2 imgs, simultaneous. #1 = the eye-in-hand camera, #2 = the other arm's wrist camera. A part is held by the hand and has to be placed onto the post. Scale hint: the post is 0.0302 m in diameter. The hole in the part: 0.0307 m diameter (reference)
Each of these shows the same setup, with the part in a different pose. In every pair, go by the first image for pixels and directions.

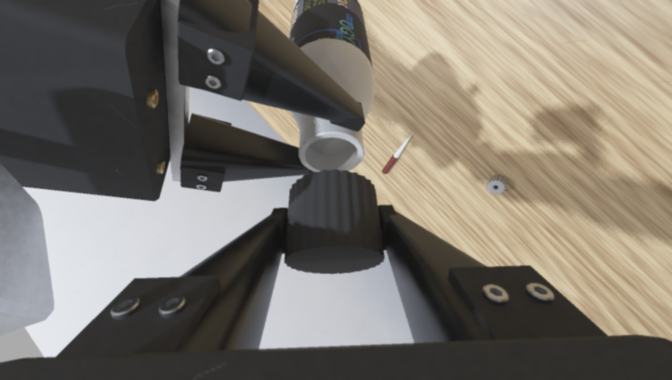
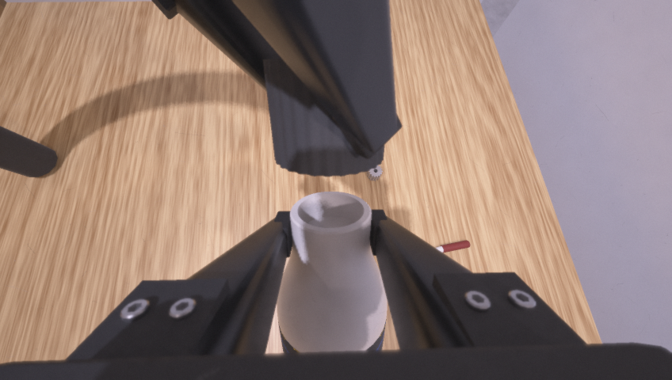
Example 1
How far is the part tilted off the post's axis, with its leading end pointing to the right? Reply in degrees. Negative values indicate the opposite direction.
0.0
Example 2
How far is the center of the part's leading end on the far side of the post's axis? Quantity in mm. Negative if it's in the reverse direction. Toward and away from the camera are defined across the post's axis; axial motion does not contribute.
-0.2
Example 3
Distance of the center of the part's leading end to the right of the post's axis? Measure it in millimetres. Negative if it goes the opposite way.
0.0
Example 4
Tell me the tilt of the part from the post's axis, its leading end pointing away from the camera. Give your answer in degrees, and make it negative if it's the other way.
-0.1

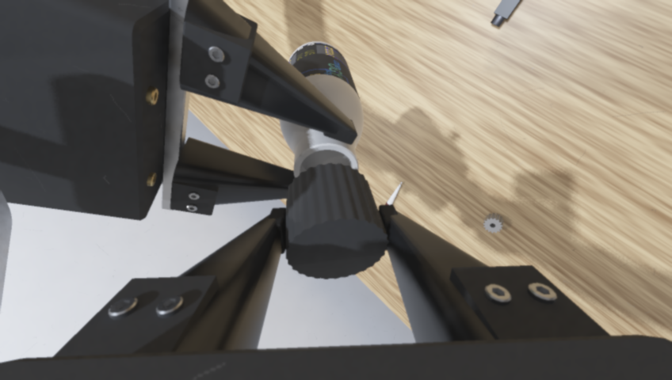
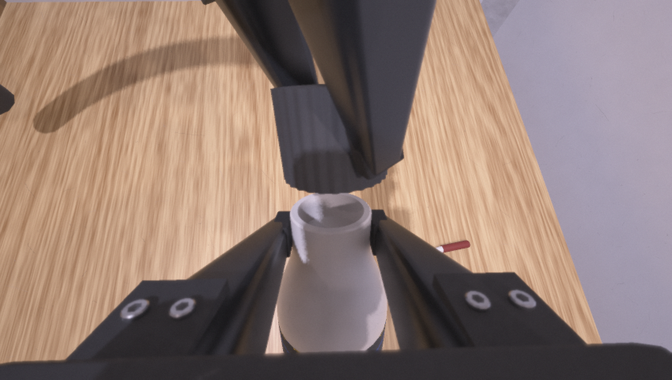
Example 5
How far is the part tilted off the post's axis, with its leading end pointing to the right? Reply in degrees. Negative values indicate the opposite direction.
-3.1
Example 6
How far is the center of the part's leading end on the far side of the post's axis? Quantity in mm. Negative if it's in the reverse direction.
2.1
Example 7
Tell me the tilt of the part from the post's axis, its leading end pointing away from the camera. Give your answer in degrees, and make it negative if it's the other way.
1.5

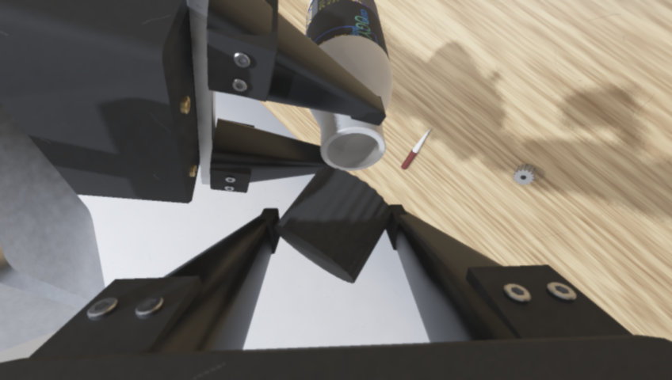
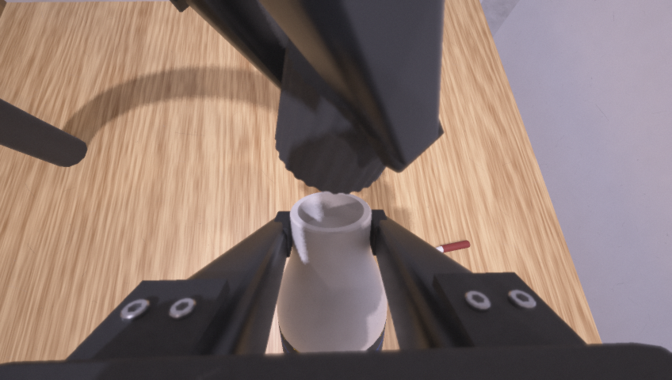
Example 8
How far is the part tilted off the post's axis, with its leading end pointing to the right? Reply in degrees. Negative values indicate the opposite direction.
34.7
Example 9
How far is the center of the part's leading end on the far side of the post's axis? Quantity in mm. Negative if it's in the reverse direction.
-0.5
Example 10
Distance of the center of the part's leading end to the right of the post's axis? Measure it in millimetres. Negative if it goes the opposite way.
-2.0
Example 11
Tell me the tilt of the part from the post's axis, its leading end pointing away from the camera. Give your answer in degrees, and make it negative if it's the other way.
-0.4

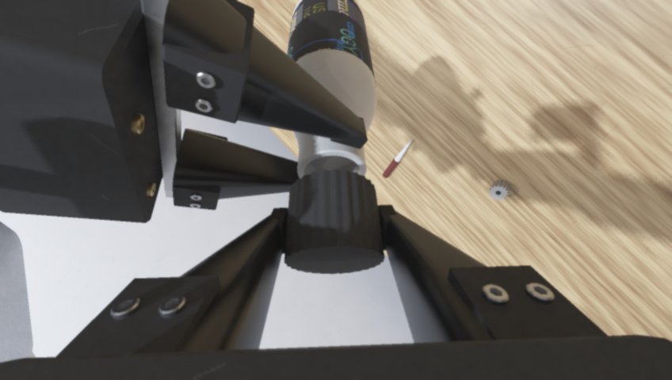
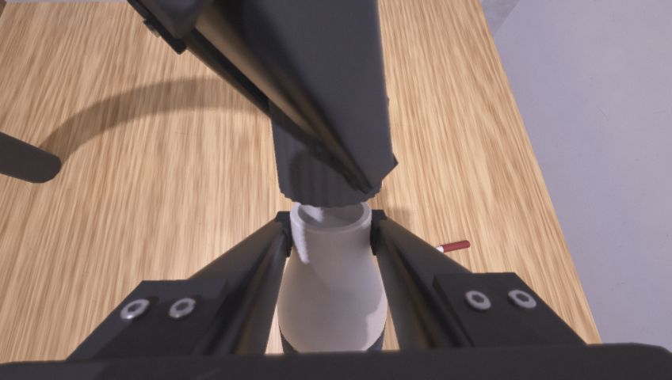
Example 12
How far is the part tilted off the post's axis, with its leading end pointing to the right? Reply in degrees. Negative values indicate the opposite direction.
0.0
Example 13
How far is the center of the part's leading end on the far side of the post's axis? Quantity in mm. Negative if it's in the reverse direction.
0.0
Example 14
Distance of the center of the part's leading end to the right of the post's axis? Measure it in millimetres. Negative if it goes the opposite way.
0.0
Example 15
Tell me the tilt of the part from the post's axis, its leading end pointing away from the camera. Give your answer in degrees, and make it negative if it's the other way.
0.0
